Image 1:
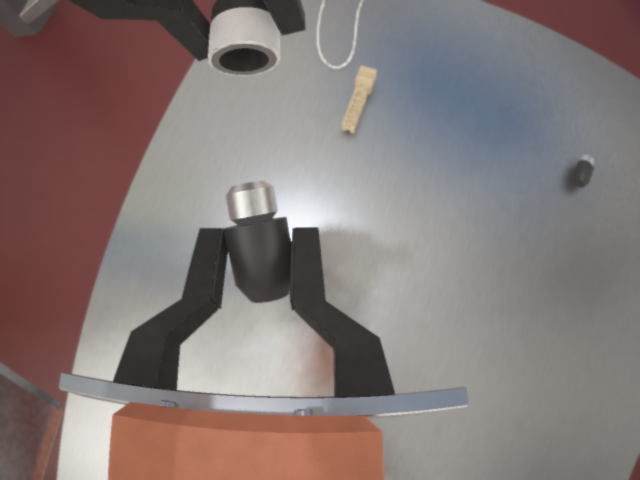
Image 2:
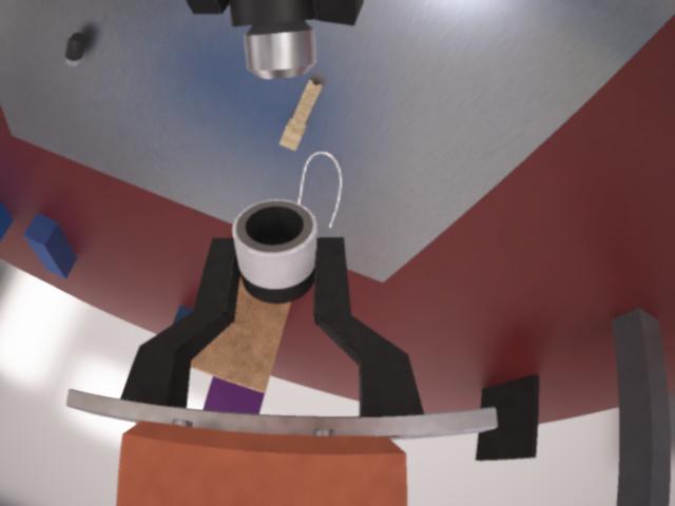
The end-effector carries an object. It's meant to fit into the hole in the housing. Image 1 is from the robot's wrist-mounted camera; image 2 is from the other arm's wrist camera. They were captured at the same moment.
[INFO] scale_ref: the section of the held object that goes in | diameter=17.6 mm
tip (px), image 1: (248, 183)
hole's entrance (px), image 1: (243, 60)
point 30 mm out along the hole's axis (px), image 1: (243, 137)
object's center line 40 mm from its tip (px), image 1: (268, 292)
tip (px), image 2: (282, 74)
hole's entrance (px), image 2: (274, 224)
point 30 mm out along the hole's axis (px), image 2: (268, 137)
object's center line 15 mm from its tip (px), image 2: (278, 17)
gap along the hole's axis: 44.3 mm
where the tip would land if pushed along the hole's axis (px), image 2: (285, 206)
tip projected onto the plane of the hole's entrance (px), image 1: (247, 71)
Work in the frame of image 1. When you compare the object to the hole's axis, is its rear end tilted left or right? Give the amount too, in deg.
right, 8.0 degrees
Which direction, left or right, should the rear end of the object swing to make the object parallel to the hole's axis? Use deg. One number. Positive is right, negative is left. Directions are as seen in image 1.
-8.0
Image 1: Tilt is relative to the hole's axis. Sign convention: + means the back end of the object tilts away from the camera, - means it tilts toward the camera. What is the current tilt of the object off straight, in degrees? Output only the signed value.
+5.8
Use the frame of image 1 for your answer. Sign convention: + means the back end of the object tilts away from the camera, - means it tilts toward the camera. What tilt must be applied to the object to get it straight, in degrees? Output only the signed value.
-5.8
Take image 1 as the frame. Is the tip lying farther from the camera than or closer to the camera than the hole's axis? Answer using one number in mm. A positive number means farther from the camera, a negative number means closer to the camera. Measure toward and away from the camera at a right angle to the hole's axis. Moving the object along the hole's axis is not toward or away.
9.2
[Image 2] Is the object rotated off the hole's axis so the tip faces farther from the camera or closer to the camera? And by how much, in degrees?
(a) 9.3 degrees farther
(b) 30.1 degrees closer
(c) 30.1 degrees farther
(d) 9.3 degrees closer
d
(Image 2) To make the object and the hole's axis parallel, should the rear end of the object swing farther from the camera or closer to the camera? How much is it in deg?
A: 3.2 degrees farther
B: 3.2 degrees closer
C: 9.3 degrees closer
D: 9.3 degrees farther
C
